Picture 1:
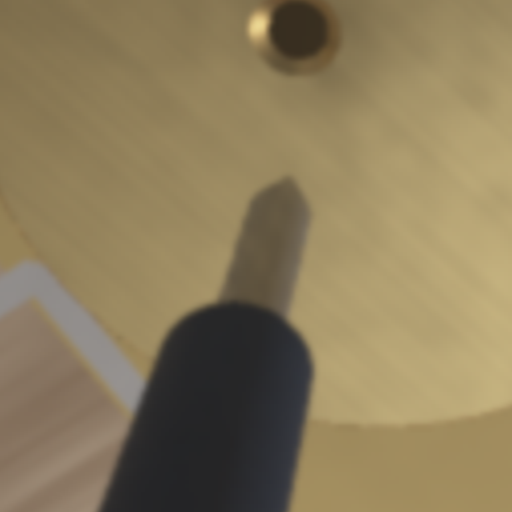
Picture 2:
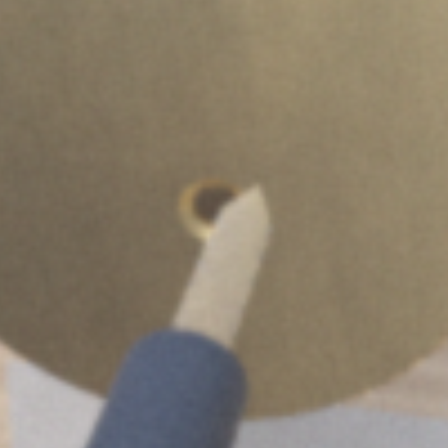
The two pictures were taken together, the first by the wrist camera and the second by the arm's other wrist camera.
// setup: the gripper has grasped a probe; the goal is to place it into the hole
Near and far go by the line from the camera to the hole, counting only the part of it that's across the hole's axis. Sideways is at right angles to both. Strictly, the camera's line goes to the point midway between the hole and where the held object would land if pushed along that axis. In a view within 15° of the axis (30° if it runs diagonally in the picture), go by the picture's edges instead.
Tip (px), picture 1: (289, 179)
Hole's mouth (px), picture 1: (296, 33)
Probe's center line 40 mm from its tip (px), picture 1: (225, 408)
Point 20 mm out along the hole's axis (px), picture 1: (256, 99)
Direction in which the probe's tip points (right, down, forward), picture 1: [-0.04, -0.37, 0.93]
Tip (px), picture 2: (257, 189)
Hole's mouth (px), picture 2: (214, 211)
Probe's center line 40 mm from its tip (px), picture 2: (170, 420)
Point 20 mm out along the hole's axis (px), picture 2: (181, 313)
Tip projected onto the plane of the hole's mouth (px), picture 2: (269, 146)
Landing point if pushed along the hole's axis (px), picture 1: (305, 144)
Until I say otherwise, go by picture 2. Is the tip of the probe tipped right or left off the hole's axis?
Right
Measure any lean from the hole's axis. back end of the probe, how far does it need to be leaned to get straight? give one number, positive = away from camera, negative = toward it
+3°
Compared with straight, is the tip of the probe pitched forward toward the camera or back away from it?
The tip is pitched back away from the camera.
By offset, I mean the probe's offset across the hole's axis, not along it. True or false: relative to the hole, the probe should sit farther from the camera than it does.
True
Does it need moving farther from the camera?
Yes.
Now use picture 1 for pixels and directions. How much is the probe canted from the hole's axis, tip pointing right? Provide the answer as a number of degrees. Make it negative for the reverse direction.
-3
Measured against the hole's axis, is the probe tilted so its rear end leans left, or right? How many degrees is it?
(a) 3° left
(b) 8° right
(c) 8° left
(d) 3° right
d
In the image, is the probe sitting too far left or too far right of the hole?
Right
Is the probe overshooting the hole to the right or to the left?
right
